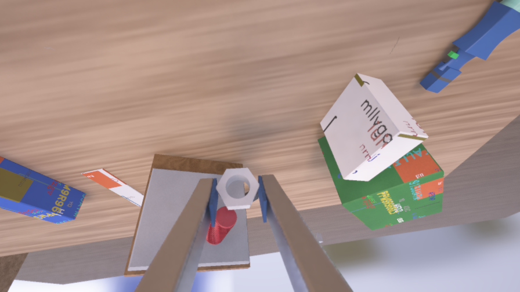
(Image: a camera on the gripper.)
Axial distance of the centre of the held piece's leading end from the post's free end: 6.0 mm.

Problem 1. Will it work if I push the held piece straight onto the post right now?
Not yet. Tilt the held piece's back end 15.5 degrees right and 15.6 degrees up in the image, pivoting on its leading end. Move the held piece 0.0037 m left and 0.0125 m down in the image. Then guide it straight on.
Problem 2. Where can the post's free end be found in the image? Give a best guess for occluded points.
(226, 216)
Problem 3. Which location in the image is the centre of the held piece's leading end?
(238, 191)
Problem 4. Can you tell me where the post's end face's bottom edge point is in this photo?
(225, 227)
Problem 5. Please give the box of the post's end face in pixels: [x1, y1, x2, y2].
[215, 206, 237, 227]
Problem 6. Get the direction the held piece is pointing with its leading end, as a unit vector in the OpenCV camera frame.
[-0.08, 0.43, 0.90]
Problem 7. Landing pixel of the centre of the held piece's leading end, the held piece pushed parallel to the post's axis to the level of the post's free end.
(235, 195)
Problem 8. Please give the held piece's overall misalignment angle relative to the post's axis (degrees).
22.3 degrees
